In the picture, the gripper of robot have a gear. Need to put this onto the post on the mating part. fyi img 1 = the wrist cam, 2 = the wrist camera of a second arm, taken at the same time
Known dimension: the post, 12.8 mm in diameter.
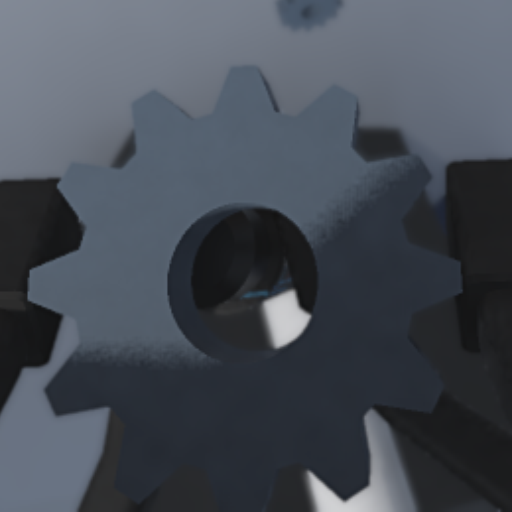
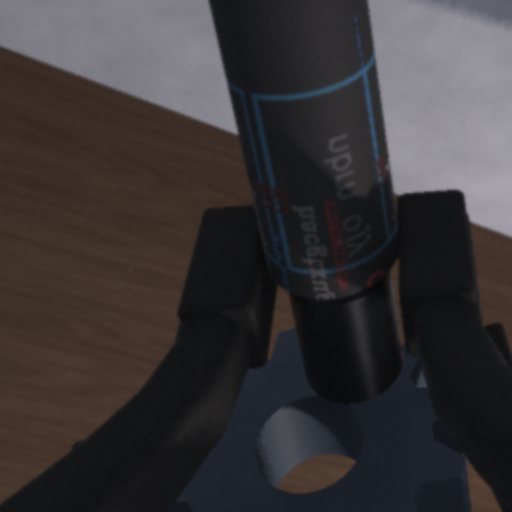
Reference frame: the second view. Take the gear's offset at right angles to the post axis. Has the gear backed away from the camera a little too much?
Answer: No

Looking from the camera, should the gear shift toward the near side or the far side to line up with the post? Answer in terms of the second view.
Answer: Far side

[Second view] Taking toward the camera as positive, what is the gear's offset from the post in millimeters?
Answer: 3.3 mm

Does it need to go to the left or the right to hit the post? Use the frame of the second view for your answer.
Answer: right

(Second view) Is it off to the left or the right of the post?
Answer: left
